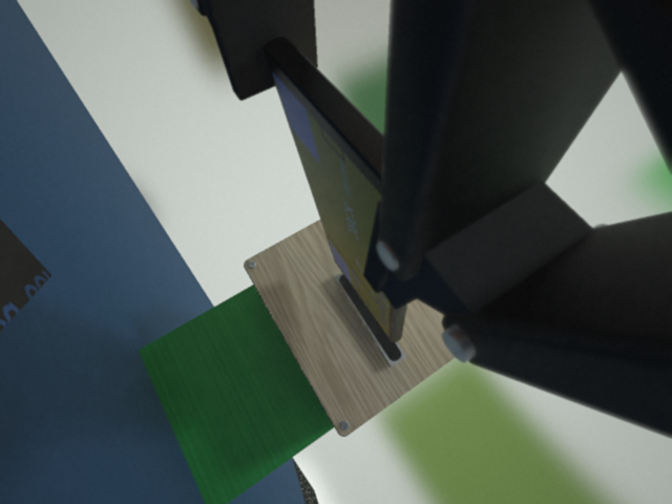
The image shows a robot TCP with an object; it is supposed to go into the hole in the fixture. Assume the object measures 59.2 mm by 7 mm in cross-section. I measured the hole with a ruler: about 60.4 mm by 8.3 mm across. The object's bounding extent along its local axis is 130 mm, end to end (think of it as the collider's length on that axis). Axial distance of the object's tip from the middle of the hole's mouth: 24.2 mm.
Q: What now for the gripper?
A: Swing the object's rear end 10° right and 7° toward the bottom of the picture, pivoting on its tip. Move the object 5 mm right and 7 mm toward the bottom of the picture. Then guide it straight in.

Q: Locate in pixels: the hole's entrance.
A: (369, 315)

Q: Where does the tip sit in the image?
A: (365, 295)

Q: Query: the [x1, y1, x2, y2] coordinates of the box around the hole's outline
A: [339, 273, 401, 361]

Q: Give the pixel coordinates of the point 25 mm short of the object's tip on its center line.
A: (363, 278)

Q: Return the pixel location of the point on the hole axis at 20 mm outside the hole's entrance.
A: (374, 310)

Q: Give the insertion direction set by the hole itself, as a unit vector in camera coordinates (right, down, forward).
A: [-0.05, 0.33, 0.94]

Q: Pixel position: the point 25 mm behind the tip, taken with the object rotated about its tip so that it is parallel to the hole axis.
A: (372, 284)

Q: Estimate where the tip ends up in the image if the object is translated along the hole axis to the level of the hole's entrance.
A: (360, 303)
